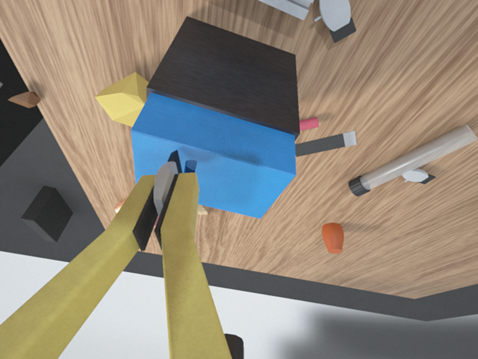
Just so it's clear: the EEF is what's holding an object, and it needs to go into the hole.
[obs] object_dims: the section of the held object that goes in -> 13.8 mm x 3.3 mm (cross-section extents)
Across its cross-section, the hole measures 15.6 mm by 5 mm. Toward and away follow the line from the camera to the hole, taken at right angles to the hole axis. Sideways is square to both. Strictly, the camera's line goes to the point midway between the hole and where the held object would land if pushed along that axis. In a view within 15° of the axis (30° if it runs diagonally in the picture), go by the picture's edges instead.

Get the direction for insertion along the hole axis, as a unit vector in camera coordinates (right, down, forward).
[0.11, -0.79, 0.60]
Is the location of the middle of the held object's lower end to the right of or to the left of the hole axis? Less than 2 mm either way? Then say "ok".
Left
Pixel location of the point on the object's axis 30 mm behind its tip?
(161, 206)
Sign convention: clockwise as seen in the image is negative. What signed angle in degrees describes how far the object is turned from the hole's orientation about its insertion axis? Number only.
21
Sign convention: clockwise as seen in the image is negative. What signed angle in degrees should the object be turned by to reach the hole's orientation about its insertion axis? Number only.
-21
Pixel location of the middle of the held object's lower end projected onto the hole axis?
(188, 174)
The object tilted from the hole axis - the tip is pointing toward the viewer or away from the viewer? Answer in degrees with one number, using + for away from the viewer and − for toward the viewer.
21
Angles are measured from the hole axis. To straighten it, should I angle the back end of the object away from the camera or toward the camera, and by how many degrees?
Away from the camera, 21 degrees
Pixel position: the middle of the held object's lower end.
(177, 163)
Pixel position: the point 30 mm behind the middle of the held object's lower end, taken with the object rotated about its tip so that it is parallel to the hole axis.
(156, 223)
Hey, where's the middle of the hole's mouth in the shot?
(190, 169)
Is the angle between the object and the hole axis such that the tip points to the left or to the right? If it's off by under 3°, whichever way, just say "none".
none
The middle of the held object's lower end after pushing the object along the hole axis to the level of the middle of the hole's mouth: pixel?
(178, 157)
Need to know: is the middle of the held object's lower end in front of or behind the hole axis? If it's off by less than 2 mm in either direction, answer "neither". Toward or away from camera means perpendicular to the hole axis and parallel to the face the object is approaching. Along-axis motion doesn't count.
In front
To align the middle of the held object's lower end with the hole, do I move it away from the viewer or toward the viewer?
Away
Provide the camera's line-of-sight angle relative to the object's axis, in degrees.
33°
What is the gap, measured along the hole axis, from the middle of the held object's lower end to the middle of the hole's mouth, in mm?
3 mm
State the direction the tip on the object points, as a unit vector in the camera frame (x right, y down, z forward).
[-0.02, -0.55, 0.83]
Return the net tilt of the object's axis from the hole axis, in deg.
21°
